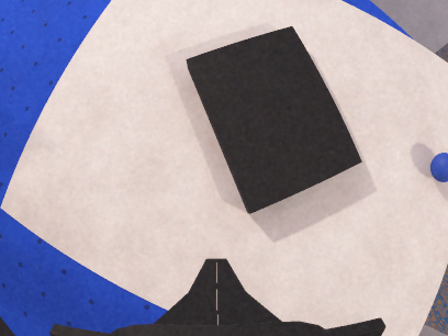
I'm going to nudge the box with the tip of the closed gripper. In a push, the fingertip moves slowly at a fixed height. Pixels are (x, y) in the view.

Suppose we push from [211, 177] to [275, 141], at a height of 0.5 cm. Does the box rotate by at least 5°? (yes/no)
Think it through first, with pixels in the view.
In the view, it goes mostly right.
The center of mass is at [273, 112].
The push's line passes below the center of mass.
Pushing right, below the center of mass, turns it counterclockwise.
Answer: yes
